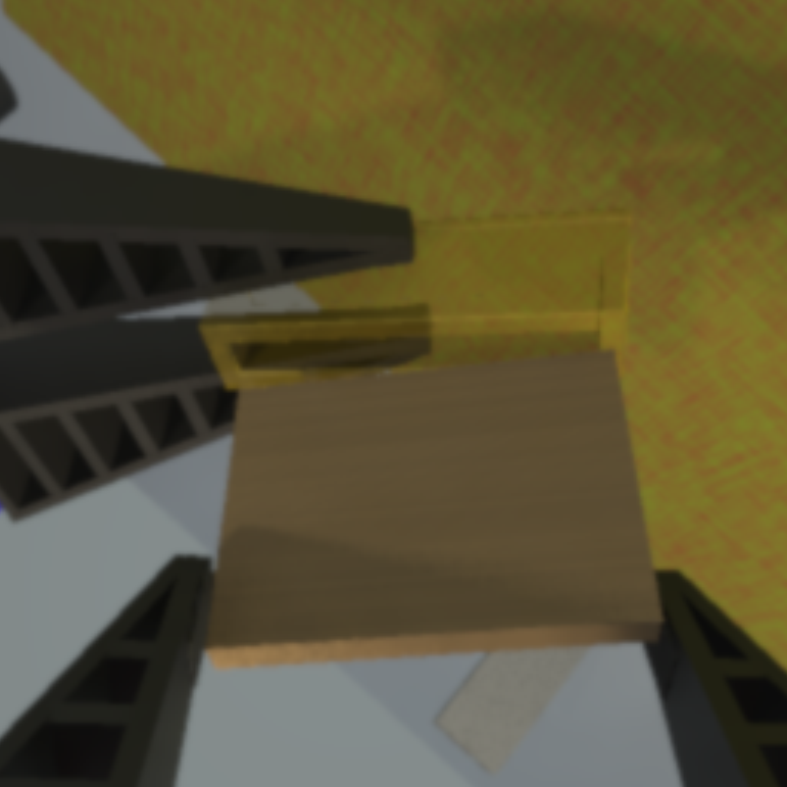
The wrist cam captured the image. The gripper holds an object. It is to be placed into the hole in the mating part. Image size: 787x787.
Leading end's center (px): [423, 381]
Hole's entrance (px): [406, 354]
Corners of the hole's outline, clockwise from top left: [228, 345], [596, 333], [597, 365], [240, 373]
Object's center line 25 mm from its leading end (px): [425, 500]
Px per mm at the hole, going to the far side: 4.3
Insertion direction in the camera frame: [0.17, -0.85, 0.50]
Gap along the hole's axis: 6 mm
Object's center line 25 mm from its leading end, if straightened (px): [399, 505]
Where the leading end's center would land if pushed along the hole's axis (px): [428, 353]
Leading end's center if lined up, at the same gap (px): [400, 382]
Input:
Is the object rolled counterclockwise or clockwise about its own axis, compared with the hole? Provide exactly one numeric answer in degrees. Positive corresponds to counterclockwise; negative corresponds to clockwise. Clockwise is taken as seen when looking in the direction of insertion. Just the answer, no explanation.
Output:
-2
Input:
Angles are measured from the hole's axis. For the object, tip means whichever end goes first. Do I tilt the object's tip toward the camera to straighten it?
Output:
Yes.
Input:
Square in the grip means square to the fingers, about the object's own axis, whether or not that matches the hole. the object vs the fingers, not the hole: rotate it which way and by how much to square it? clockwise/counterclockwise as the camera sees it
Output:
clockwise, 10°
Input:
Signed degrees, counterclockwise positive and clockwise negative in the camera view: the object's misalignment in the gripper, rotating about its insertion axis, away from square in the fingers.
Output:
10°
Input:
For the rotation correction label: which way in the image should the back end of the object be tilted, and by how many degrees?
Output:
Left, 8°
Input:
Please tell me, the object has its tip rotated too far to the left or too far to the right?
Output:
Too far to the left.
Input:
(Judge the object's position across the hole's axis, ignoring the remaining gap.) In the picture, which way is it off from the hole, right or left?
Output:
right
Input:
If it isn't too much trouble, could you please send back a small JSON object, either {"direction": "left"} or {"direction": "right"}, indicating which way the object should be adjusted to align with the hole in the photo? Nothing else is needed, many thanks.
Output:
{"direction": "left"}
